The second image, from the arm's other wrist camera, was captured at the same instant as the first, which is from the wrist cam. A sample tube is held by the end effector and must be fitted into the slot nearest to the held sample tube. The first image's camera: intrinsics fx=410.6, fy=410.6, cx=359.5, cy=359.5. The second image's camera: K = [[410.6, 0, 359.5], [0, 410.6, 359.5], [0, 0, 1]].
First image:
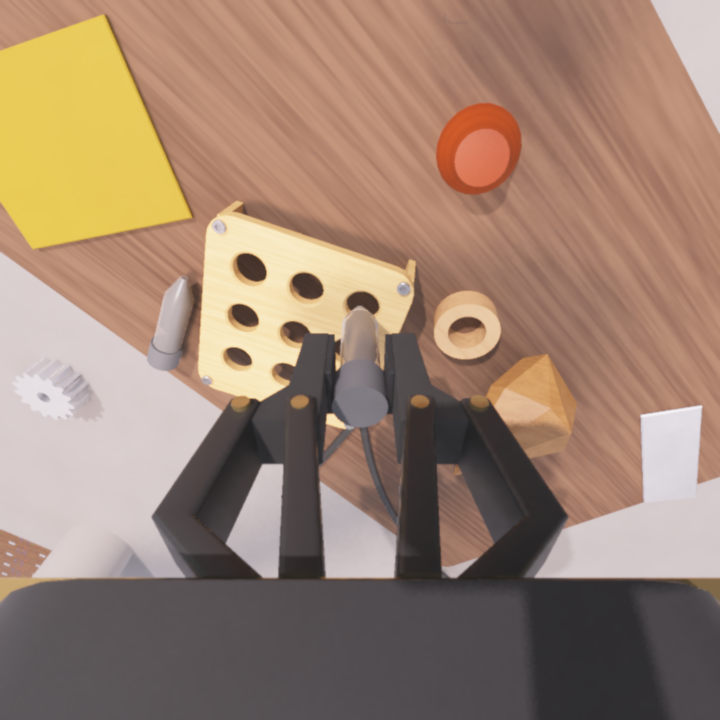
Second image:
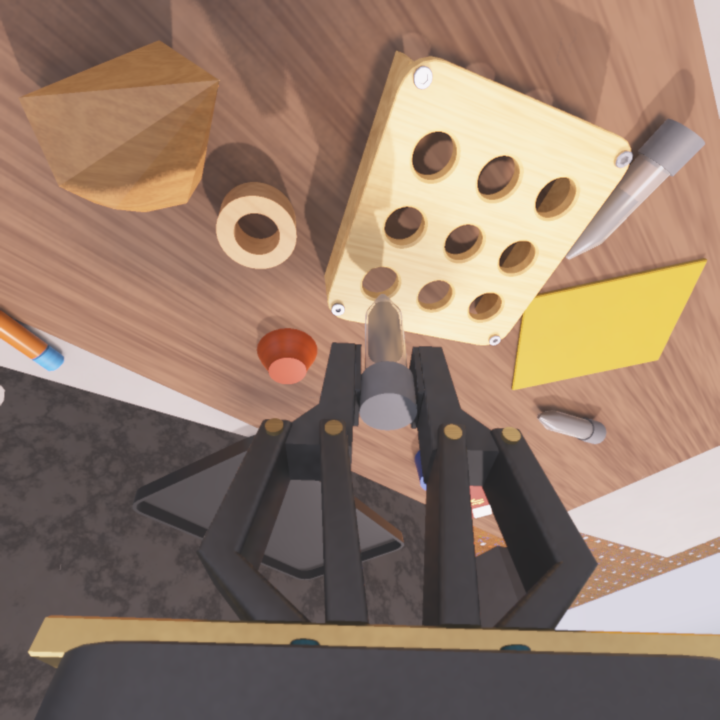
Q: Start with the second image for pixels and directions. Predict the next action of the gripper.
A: Swing the sample tube's rear end 7.5° to the right and 3.2° further from the camera, pivoting on its tip. Move the sample tube 1 mm to the right and 2 mm nearer to the camera. Then guide it straight in.
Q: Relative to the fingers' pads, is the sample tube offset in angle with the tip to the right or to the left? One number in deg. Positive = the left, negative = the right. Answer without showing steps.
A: 0.0
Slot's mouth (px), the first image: (361,308)
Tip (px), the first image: (359,309)
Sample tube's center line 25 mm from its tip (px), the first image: (359,343)
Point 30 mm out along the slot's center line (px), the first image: (350,347)
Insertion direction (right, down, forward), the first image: [0.14, -0.58, 0.80]
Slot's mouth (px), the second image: (380,284)
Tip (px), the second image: (382,297)
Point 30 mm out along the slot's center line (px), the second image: (394,332)
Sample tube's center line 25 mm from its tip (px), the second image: (384,337)
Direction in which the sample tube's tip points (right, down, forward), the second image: [0.01, -0.68, 0.73]
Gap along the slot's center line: 6 mm
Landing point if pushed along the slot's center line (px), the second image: (380,289)
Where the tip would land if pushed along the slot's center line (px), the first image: (361,303)
